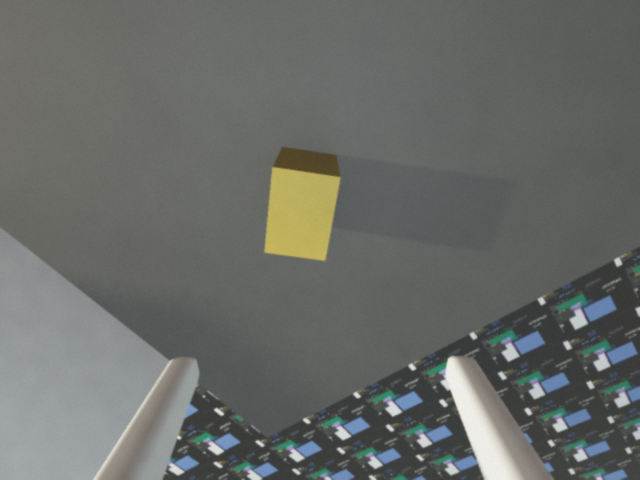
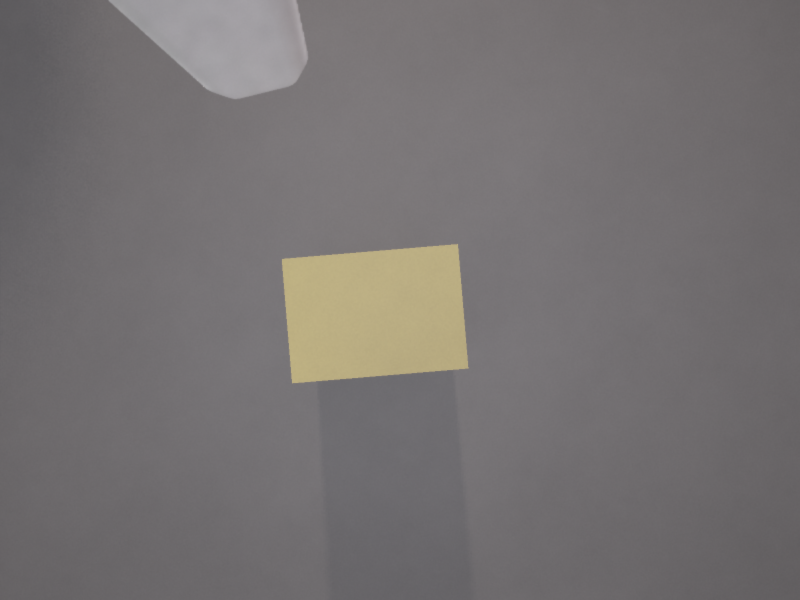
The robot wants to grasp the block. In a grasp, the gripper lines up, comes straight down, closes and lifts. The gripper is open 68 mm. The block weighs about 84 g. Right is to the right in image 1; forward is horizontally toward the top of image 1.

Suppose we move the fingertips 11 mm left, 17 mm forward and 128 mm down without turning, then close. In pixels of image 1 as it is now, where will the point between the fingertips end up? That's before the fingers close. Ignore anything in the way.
[302, 174]

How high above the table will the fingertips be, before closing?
31 mm

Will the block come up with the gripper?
Yes

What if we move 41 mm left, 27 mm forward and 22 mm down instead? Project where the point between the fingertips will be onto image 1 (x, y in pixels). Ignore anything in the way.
[184, 244]

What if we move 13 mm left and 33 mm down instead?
[285, 295]
